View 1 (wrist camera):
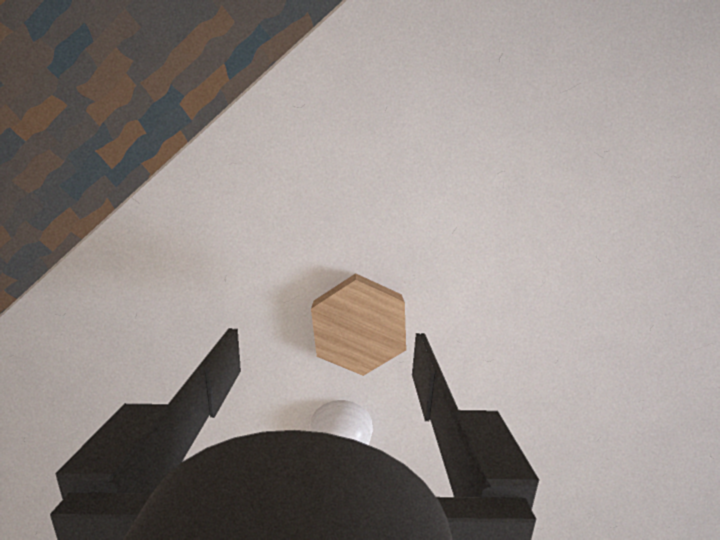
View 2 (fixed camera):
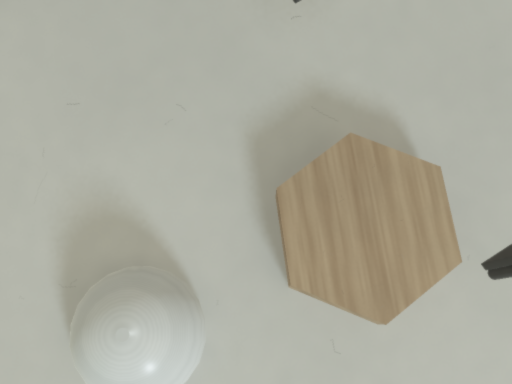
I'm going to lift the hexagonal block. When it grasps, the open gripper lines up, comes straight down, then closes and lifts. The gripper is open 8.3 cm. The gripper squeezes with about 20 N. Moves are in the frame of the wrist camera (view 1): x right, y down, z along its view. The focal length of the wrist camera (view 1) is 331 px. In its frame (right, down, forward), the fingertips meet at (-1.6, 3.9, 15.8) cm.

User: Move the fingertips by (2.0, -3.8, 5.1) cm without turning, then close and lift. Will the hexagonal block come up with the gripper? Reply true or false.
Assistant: false

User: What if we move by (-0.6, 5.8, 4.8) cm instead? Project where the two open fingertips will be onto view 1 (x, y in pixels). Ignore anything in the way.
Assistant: (257, 424) and (390, 426)

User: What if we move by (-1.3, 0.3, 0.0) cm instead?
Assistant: (211, 355) and (385, 359)
